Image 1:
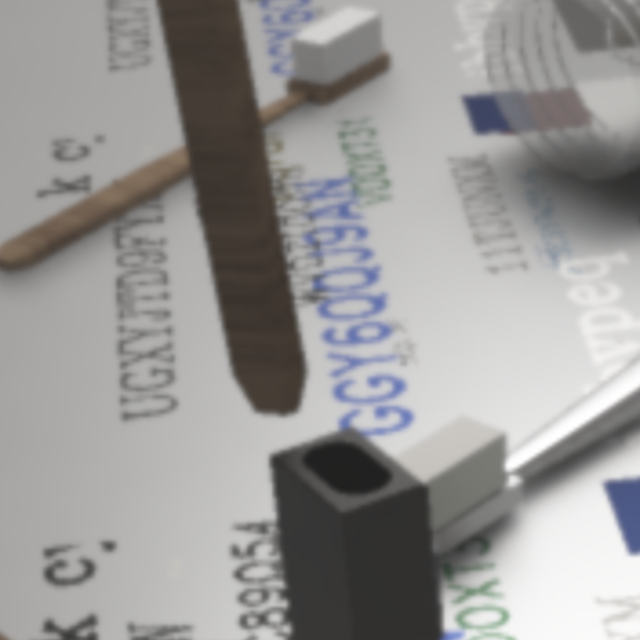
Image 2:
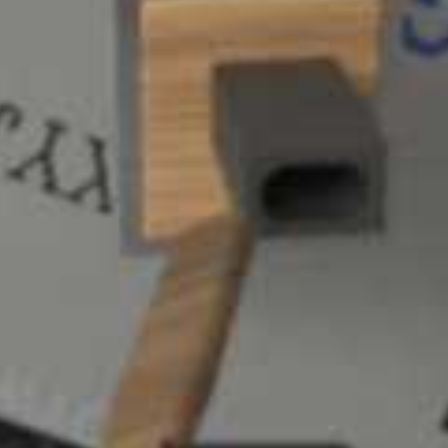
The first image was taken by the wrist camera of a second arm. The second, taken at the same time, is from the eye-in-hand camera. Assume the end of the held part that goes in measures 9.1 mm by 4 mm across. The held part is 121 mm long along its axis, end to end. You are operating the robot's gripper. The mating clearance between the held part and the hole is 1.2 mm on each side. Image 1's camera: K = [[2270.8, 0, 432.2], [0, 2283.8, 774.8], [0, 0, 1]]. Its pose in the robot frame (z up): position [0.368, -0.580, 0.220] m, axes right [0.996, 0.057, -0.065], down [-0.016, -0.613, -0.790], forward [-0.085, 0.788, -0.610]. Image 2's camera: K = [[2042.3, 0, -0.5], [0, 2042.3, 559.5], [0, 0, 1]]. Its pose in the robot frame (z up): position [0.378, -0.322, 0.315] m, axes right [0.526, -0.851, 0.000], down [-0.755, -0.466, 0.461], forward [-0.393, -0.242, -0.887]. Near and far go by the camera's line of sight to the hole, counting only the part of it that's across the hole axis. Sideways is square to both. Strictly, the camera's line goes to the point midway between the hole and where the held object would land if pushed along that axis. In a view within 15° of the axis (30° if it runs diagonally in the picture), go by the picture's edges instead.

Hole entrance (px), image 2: x=314, y=192
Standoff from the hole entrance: 2.7 mm

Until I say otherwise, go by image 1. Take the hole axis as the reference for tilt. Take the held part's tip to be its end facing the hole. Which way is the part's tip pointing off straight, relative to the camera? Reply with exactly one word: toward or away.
toward

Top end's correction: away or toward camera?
toward
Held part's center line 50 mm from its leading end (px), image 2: x=157, y=408

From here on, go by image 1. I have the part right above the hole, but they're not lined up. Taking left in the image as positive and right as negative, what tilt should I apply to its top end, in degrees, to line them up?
-4°

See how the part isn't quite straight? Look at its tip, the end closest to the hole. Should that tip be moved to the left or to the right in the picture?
Left
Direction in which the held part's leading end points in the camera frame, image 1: [0.15, 0.88, 0.46]
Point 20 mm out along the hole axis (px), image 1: x=328, y=280
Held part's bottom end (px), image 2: x=220, y=224

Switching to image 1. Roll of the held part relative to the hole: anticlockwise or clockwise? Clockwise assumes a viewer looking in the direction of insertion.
Anticlockwise

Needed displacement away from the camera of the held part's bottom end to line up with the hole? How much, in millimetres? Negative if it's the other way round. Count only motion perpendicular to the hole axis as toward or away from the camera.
-8.2

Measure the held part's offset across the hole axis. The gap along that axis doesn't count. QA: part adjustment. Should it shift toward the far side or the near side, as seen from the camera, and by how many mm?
Near side, 8.2 mm
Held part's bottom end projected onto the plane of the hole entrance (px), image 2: x=218, y=216
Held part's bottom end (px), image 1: x=277, y=410
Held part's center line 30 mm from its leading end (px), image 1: x=218, y=109
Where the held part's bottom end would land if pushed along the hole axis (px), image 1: x=279, y=434
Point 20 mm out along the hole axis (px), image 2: x=343, y=255
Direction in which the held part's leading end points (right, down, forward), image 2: [0.20, -0.45, 0.87]
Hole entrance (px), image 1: x=346, y=467

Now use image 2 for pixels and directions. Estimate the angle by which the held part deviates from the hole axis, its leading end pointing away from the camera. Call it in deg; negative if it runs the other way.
5

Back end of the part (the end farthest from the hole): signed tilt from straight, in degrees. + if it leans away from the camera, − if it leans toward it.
-5°
